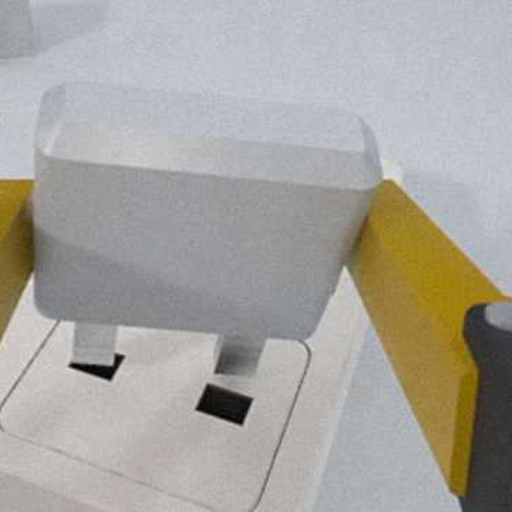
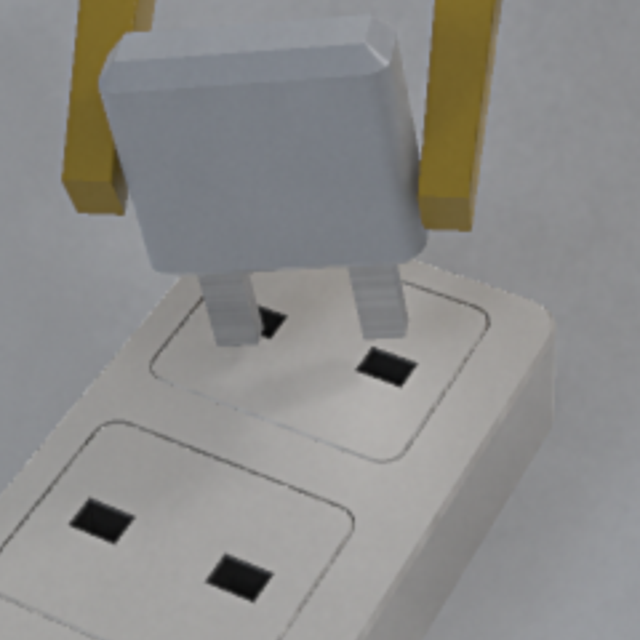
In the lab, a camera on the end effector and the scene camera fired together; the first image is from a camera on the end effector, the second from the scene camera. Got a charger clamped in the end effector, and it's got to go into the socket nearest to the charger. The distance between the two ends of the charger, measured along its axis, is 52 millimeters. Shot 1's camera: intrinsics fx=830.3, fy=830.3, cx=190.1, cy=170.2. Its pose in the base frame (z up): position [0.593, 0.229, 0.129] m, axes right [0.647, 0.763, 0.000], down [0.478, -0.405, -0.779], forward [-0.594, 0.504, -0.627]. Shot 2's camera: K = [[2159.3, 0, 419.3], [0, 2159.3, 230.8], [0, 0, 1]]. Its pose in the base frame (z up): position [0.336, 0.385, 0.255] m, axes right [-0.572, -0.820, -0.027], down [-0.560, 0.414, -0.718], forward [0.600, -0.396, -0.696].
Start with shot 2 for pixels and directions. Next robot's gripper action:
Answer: Swing the charger's top 7° right and 8° towards the camera, pivoting on its tip. Twist it 22° clockwise, as seen from its top. Move the charger 1.1 mm right and 1.5 mm away from the camera. Then slide it straight in.
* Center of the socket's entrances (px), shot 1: x=158, y=382
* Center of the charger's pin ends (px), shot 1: x=163, y=360
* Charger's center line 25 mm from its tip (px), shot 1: x=184, y=261
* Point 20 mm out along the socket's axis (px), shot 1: x=155, y=295
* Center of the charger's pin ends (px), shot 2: x=313, y=335
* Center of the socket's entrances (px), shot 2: x=321, y=343
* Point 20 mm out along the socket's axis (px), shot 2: x=313, y=246
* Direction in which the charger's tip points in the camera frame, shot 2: [0.15, 0.79, 0.59]
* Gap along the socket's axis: 3.3 mm
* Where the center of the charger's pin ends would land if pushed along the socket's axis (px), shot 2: x=314, y=351
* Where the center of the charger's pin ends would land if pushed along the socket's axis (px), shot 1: x=164, y=373
